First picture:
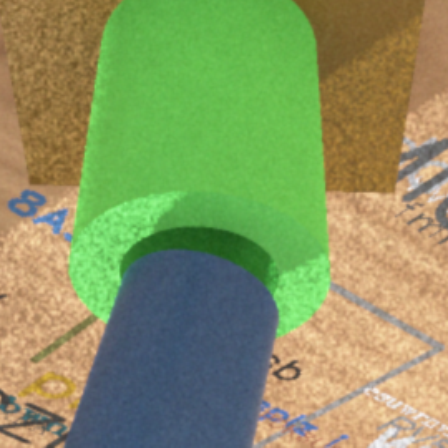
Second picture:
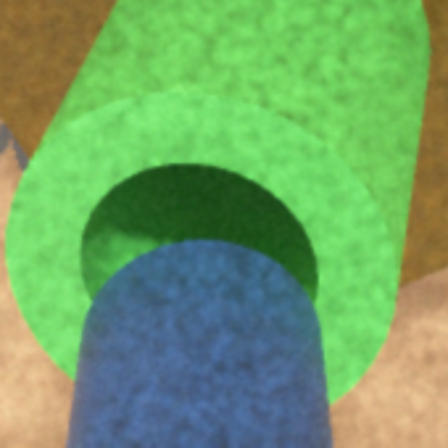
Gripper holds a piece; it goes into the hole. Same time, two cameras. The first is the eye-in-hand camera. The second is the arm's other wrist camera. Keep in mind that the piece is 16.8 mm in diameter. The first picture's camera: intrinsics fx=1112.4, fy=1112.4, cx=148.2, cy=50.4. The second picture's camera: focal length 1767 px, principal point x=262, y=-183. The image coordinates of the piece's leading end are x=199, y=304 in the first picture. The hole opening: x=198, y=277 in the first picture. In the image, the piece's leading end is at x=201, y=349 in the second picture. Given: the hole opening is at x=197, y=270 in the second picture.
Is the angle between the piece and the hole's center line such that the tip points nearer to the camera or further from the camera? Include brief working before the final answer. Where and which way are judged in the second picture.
If it were straight, the piece would be seen about 38° from end-on
It's seen about 32° from end-on
Its back end leans 38 - 32 = 6° nearer to the camera, so its tip points further from the camera
=> further

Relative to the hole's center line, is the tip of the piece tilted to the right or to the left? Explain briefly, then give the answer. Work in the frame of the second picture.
Tip at x=201, y=349
10 mm back along its center line: x=200, y=437
If it were straight, that would be at x=172, y=445
The difference has a component of 24.2 px to the right
At about 15.78 px/mm, that's 24.2 / 15.78 = 1.5 mm
Its back end leans asin(1.5 / 10) = 9° that way, so its tip points to the left
=> left

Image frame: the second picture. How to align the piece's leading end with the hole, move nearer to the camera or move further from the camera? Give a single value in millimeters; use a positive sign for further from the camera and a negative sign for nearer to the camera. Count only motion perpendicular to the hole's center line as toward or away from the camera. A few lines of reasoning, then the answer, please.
The second picture: tip at x=201, y=349, hole at x=197, y=270
The first picture: tip at x=199, y=304, hole at x=198, y=277
Let g be the gap along the axis, d the offset away from the second picture's camera, and s the offset to the right in the second picture
s ≈ 1.9 mm
In the second picture it looks 4.9 mm out along the axis: 0.58 g + 0.82 d - 0.01 s = 4.9
In the first picture it looks 2.7 mm out along the axis: 0.81 g - 0.42 d - 0.42 s = 2.7
Solving: g = 5.4 mm, d = 2.2 mm
=> -2.2

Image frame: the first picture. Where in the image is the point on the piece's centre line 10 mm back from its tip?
x=176, y=386

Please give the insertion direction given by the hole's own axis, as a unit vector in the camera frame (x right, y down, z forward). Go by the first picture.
[0.07, -0.67, 0.74]

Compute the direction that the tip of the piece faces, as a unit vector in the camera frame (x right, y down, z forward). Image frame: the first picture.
[0.25, -0.63, 0.74]

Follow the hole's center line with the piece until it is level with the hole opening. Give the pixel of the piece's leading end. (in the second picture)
x=216, y=302

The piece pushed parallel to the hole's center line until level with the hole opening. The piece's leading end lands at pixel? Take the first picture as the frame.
x=200, y=260
